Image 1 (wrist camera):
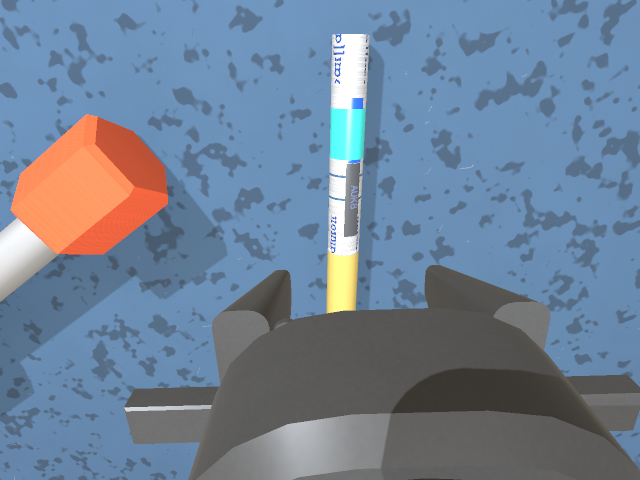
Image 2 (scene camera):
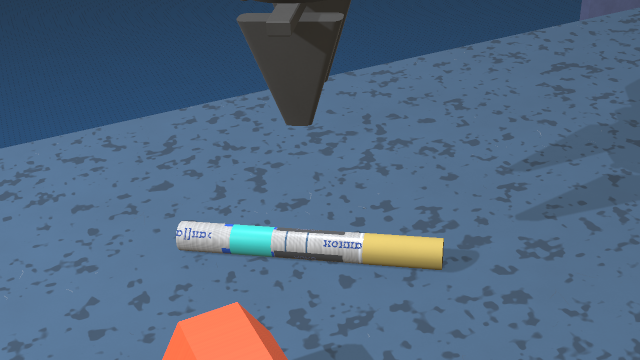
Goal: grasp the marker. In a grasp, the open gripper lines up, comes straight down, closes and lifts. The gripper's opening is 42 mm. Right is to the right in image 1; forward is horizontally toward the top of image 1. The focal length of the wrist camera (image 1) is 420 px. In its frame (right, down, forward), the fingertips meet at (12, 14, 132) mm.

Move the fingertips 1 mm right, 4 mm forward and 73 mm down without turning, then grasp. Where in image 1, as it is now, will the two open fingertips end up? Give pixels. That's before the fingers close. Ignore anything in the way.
(301, 204) and (391, 201)

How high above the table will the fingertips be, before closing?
18 mm

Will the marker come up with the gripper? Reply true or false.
false

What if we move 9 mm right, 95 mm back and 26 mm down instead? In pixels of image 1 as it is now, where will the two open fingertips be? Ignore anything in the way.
(320, 440) and (412, 438)
